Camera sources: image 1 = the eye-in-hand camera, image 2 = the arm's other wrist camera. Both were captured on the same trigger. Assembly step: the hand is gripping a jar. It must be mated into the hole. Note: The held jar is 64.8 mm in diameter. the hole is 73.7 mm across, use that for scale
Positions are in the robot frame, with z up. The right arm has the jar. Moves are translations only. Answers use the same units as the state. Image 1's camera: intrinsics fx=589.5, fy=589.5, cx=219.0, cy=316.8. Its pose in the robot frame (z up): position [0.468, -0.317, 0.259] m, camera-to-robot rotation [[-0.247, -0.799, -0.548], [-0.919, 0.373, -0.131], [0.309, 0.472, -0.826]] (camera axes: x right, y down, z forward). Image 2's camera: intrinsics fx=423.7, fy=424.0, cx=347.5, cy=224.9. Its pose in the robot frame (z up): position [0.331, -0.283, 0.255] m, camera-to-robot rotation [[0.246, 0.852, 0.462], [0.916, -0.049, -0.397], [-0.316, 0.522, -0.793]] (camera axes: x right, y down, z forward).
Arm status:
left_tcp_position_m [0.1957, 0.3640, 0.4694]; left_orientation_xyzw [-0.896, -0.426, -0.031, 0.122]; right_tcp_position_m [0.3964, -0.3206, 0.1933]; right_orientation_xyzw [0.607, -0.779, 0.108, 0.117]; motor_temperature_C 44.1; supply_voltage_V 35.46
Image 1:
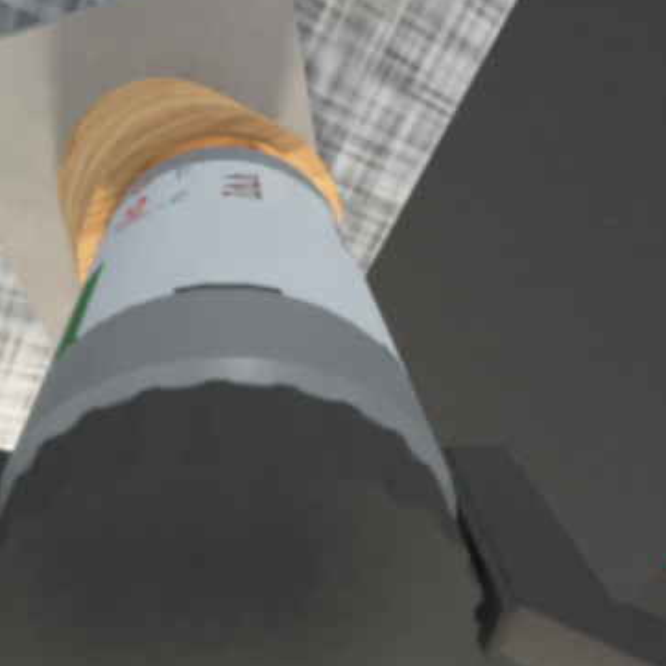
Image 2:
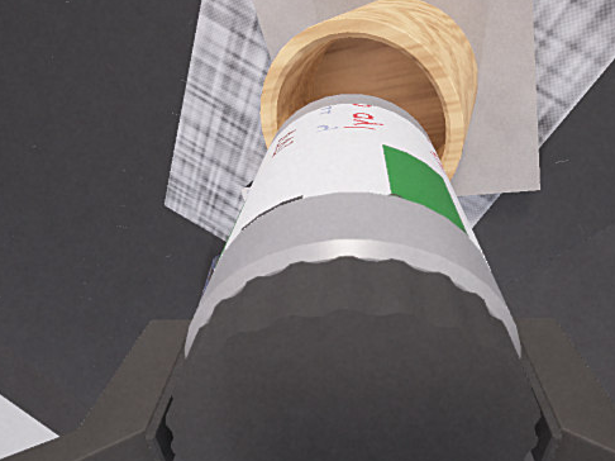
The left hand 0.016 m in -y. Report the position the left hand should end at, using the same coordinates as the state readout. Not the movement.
[0.1957, 0.3480, 0.4694]
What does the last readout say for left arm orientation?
[-0.896, -0.426, -0.031, 0.122]
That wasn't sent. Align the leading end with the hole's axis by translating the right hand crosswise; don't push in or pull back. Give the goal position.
[0.3864, -0.3239, 0.1933]
